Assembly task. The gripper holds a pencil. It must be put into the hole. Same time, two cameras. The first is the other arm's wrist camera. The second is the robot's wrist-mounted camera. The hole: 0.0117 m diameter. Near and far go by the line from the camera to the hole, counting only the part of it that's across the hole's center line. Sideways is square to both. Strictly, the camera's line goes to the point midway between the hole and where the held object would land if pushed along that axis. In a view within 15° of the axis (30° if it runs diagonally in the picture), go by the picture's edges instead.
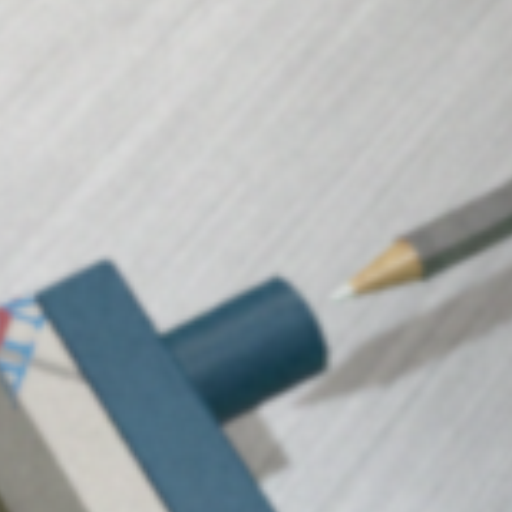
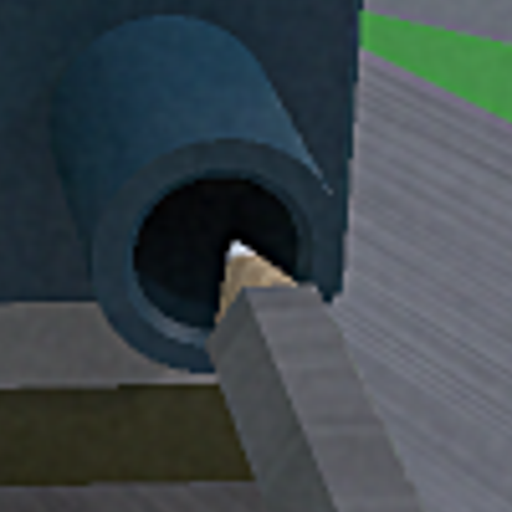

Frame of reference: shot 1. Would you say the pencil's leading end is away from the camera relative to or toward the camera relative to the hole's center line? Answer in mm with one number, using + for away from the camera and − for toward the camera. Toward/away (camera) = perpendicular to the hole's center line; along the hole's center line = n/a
-2.8
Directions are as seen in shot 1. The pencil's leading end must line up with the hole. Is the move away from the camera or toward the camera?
Away
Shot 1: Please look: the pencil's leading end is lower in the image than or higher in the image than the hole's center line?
Higher
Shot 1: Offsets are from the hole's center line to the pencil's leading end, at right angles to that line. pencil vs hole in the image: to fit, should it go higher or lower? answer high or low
low
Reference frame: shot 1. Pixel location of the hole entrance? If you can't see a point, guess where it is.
(298, 324)
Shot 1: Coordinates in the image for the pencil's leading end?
(329, 301)
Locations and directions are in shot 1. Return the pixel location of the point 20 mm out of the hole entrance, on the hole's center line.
(399, 271)
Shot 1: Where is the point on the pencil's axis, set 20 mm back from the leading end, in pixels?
(431, 248)
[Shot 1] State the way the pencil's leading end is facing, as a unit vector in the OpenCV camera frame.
[-0.87, 0.43, -0.24]
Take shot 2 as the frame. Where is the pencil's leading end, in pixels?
(236, 249)
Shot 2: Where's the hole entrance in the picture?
(218, 258)
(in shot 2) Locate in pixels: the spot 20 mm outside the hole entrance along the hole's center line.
(268, 377)
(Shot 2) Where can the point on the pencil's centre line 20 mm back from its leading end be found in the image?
(288, 372)
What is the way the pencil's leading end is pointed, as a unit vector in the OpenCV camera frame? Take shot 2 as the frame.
[0.00, -0.41, 0.91]
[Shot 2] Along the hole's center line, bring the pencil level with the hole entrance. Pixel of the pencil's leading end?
(222, 218)
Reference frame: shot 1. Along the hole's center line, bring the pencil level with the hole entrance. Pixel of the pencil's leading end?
(300, 316)
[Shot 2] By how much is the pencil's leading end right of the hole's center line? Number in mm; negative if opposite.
+1.4
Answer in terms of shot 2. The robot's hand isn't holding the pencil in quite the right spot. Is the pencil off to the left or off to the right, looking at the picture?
It's off to the right.
